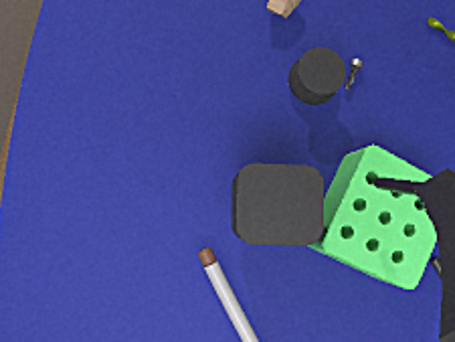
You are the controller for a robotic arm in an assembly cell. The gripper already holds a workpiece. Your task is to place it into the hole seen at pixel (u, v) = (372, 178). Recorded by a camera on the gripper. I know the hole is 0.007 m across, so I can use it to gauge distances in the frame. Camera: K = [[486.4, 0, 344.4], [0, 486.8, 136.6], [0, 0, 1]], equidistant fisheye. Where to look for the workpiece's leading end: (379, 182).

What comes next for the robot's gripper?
Tilt the workpiece's tail end 8 deg toward the top of the picture and 4 deg toward the viewer, pivoting on its tip. Move the workpiece 2.9 mm toward the top of the picture and 5.6 mm away from the viewer. Then guide it straight in.
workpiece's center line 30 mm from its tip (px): (411, 188)
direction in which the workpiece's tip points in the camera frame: [-0.39, 0.01, 0.92]
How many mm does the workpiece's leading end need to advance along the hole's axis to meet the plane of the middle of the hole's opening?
Unclear at this size: about 5 to 31 mm. A closer look would help.
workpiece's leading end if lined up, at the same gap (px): (388, 174)
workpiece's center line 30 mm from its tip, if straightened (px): (405, 178)
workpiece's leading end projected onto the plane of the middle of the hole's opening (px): (363, 185)
